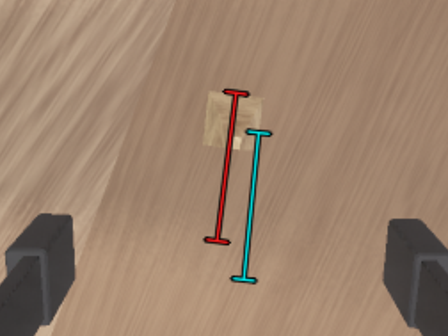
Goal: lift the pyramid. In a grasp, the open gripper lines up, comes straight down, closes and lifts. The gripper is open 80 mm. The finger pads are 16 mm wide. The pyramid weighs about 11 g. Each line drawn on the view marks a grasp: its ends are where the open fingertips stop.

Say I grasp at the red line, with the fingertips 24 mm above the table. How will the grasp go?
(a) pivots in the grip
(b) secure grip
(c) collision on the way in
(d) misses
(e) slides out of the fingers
b
